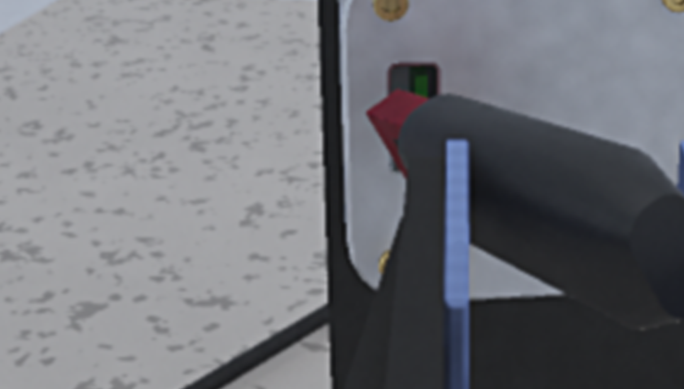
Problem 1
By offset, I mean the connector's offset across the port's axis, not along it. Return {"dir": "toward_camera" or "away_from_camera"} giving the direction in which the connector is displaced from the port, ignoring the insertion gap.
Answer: {"dir": "toward_camera"}
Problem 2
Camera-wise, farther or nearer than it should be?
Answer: Nearer
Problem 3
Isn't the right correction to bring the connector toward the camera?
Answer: No
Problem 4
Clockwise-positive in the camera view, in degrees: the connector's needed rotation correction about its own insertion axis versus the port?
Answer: 28°
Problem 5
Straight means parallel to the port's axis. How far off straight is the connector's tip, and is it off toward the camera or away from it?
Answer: 8°, away from the camera
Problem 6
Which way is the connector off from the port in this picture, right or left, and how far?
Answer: Left, 1 mm
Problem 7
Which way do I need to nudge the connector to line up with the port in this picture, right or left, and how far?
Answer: Right, 1 mm
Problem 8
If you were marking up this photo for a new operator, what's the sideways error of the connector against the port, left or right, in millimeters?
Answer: Left, 1 mm
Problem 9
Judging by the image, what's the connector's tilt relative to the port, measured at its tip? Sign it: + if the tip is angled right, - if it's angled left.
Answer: -20°
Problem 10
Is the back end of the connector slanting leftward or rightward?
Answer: It slants rightward.
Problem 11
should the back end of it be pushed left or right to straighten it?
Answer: left
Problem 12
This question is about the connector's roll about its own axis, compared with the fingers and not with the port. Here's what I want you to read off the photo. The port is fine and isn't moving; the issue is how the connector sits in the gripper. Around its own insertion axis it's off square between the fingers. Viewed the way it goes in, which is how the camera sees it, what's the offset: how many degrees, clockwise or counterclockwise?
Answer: 31 degrees counterclockwise
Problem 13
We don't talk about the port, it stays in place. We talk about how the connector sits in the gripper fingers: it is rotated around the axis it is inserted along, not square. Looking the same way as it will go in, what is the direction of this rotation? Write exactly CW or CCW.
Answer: CCW
